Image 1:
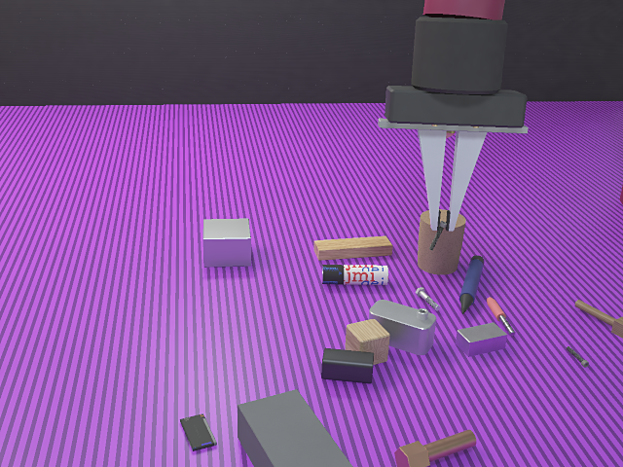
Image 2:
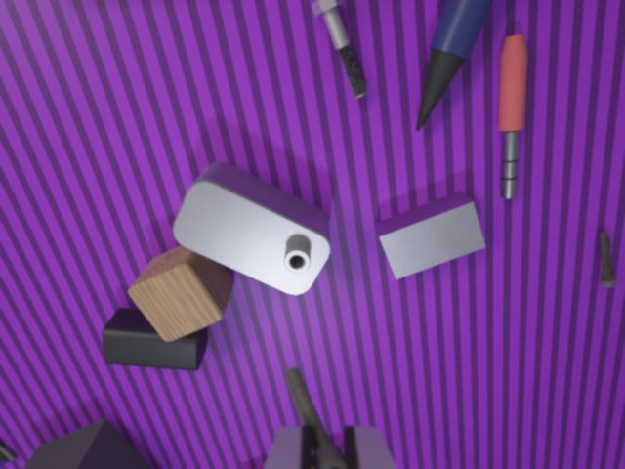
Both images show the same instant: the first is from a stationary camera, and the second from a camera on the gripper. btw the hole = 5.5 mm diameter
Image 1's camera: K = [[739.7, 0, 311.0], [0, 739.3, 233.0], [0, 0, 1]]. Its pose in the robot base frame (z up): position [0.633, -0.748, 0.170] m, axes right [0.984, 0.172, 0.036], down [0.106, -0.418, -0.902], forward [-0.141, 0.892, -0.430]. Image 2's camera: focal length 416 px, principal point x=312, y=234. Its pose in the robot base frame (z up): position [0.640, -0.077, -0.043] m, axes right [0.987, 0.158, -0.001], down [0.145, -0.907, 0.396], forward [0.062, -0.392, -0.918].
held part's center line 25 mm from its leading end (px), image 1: x=442, y=225
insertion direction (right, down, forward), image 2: [0.00, -0.40, 0.92]
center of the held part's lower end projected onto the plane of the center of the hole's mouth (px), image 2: x=299, y=257
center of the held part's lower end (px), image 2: x=291, y=373

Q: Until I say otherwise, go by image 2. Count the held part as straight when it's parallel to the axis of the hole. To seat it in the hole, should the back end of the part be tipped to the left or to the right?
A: left

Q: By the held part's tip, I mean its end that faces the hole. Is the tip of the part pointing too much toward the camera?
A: No
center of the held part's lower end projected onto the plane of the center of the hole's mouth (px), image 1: x=423, y=309
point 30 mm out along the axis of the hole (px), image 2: x=293, y=305

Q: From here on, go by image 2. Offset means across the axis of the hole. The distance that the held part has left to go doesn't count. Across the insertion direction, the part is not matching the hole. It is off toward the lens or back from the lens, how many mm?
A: Toward the lens, 2.2 mm.

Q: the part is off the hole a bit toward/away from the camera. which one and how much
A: toward, 2.2 mm
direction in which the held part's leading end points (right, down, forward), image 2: [-0.31, -0.36, 0.88]
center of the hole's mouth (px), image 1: x=423, y=311
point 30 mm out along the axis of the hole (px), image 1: x=426, y=282
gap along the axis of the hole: 62.8 mm
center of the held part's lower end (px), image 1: x=430, y=249
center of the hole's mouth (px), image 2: x=297, y=262

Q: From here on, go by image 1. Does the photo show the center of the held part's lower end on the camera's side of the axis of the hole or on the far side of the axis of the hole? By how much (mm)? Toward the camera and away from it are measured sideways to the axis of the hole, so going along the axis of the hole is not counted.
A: far side, 2.2 mm

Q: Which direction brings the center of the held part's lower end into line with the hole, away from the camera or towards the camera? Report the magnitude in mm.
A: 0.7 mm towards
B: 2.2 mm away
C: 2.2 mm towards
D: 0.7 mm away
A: C
